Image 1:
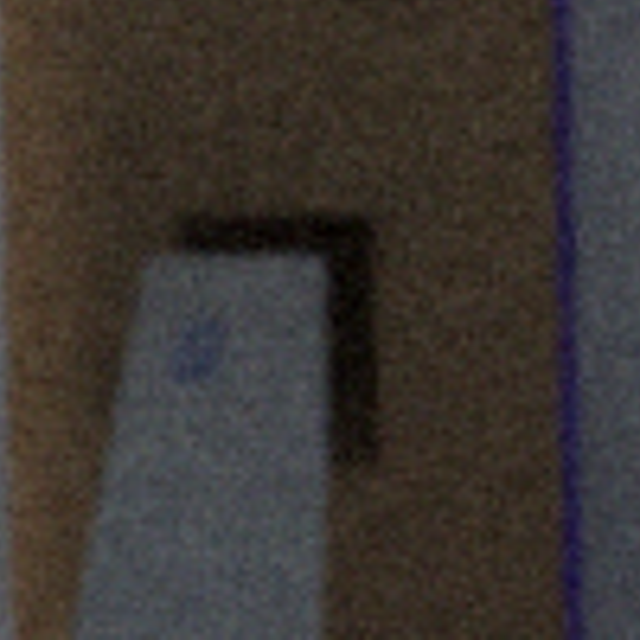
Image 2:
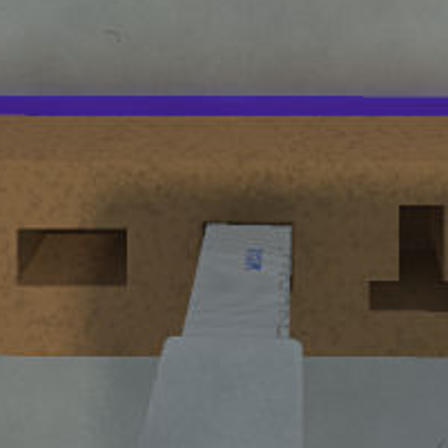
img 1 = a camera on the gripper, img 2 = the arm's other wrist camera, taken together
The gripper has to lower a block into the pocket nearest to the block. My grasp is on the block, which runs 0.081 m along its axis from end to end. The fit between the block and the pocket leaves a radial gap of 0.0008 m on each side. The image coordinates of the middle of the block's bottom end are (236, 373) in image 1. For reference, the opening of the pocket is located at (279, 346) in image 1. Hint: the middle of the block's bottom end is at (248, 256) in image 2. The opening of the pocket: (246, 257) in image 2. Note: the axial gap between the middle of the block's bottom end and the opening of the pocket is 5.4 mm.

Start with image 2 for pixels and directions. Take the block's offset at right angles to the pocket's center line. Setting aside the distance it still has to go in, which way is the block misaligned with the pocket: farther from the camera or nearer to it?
Nearer
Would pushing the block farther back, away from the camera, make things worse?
No
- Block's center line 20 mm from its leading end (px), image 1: (219, 519)
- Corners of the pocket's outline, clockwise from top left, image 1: (179, 221), (373, 217), (379, 471), (184, 475)
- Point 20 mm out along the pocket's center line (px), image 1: (269, 484)
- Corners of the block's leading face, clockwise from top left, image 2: (207, 223), (291, 225), (289, 288), (205, 286)
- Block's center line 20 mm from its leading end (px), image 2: (242, 306)
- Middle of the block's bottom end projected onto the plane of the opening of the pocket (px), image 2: (249, 244)
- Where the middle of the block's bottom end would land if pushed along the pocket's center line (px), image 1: (239, 338)
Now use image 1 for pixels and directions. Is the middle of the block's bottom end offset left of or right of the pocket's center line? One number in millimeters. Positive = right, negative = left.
-3.1
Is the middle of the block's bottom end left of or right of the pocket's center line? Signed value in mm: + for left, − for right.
3.1
